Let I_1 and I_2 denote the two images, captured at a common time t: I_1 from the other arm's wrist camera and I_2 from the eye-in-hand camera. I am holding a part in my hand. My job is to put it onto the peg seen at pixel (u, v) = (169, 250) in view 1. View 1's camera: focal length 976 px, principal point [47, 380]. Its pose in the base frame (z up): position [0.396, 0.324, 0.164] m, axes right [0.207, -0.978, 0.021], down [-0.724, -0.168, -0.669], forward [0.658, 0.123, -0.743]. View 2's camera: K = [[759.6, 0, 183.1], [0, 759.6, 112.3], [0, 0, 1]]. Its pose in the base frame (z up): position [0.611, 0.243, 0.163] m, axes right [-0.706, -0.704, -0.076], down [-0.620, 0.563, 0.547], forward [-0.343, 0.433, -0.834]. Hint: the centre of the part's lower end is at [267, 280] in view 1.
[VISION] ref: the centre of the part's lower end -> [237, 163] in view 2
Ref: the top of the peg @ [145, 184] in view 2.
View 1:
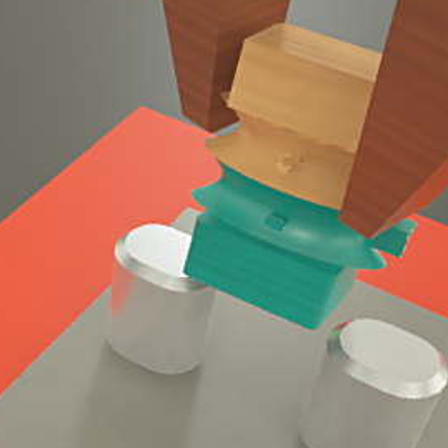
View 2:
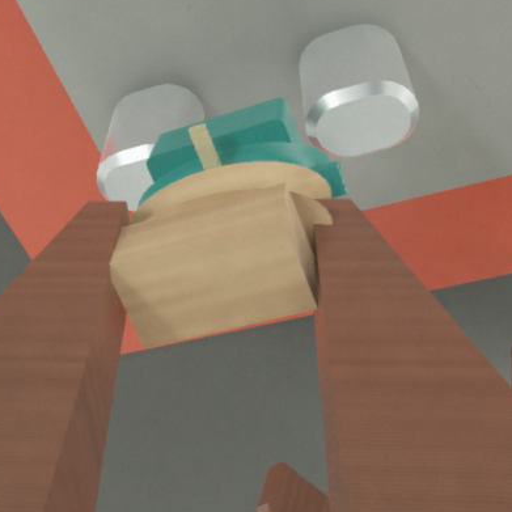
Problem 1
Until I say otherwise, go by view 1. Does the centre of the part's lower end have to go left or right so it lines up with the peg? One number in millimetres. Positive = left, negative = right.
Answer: +20.2
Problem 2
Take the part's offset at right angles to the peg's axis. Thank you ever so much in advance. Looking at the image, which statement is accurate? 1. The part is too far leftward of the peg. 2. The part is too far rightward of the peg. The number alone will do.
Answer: 2
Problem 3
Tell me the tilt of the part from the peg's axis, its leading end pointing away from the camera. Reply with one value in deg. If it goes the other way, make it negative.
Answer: -12
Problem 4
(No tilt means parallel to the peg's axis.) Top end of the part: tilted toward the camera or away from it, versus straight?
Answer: Away
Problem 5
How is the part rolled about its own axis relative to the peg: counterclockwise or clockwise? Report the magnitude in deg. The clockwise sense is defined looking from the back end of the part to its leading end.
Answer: Counterclockwise, 1°
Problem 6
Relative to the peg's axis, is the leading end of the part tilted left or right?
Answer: Left
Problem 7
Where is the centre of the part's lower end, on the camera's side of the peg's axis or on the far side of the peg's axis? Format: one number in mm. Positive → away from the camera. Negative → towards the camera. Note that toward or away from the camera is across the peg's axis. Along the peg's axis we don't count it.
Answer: -6.9
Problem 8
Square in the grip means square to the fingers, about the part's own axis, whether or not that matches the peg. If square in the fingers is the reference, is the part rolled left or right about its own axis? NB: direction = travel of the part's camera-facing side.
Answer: Right
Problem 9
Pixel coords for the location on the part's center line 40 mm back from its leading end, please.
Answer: [333, 81]
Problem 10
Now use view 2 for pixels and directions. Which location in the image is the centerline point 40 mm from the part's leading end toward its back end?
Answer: [213, 270]
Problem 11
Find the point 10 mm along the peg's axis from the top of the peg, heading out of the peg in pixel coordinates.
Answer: [140, 214]
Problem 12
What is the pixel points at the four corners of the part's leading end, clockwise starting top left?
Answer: [155, 135], [284, 94], [319, 191], [194, 225]
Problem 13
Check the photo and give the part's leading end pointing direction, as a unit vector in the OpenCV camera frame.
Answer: [0.16, -0.36, 0.92]
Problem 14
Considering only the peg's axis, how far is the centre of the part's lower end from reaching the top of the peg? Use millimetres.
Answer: 2.5 mm
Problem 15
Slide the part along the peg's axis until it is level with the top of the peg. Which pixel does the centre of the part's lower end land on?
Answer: [237, 155]
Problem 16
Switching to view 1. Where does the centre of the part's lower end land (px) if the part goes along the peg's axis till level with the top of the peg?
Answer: [265, 290]
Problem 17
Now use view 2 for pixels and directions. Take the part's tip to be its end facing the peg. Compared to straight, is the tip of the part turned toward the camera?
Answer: No
